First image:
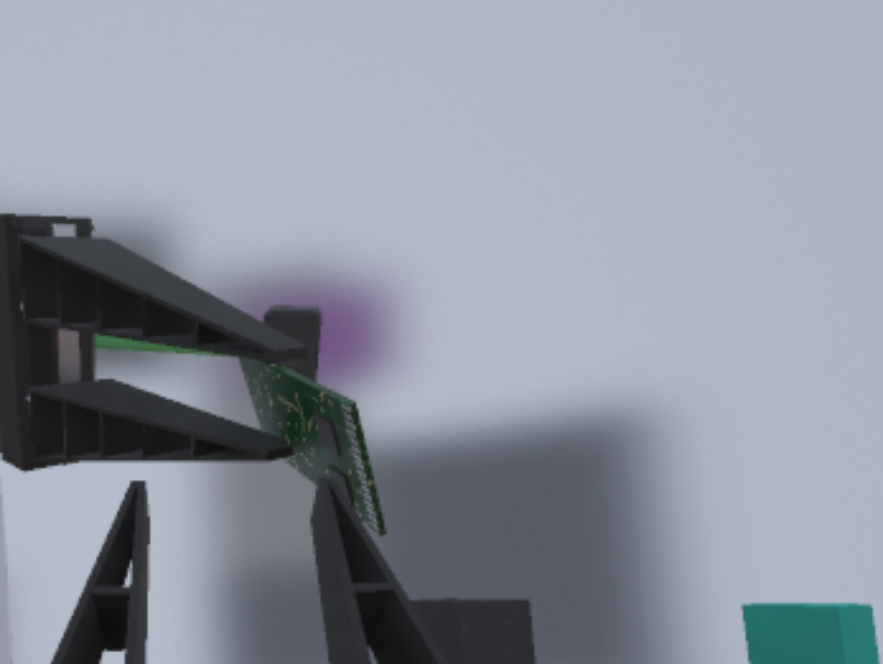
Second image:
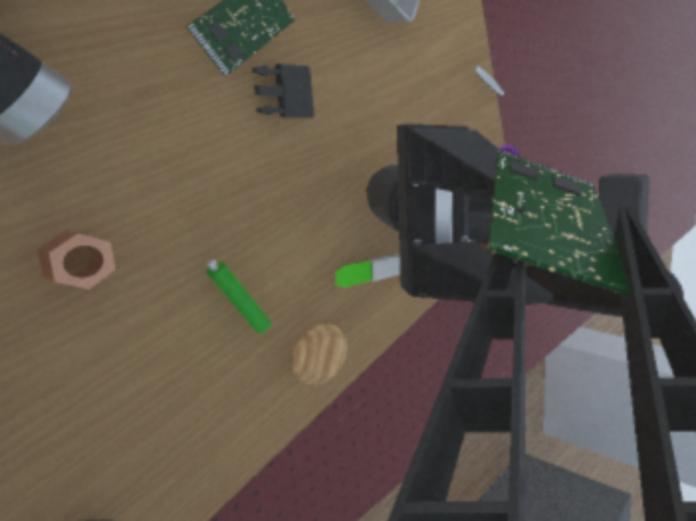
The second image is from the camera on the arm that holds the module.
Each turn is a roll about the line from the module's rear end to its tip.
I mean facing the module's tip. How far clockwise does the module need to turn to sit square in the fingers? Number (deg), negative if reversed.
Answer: +23

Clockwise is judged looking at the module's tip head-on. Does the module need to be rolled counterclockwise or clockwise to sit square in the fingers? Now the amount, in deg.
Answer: clockwise, 23°

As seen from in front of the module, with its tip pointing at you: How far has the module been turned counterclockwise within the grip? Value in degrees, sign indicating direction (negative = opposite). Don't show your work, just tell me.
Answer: +23

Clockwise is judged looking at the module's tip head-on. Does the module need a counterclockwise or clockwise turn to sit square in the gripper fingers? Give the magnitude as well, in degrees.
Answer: clockwise, 23°
